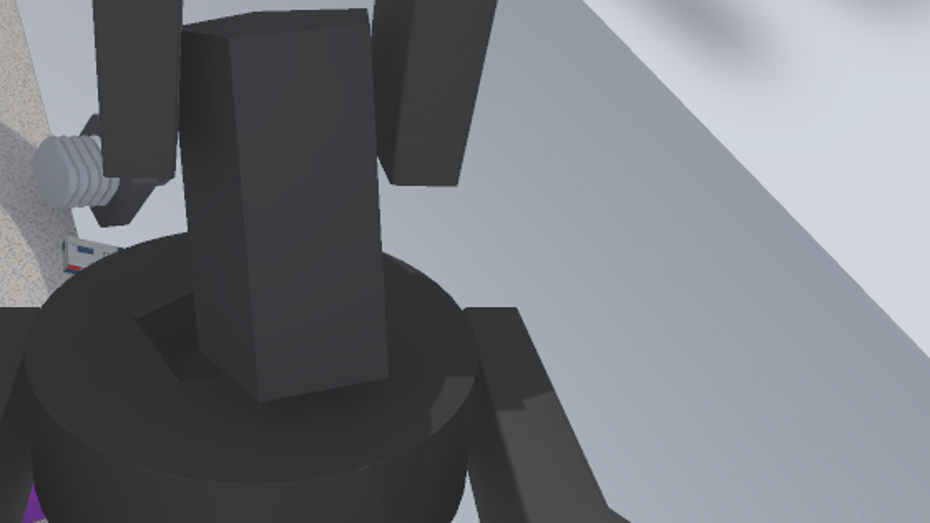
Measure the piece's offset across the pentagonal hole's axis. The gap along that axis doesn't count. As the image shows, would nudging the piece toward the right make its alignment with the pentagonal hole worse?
Yes
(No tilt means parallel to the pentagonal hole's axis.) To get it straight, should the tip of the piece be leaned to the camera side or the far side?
Lean it 6° to the far side.
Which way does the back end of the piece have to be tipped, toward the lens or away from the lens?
Toward the lens
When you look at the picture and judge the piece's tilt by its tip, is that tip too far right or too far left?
The tip is too far right.
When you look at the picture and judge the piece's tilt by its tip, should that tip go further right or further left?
The tip should go further left.
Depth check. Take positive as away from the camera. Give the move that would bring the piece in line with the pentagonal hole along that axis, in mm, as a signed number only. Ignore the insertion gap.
+9.8
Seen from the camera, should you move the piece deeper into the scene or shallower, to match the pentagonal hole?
Deeper
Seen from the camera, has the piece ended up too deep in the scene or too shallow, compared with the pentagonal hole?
Too shallow
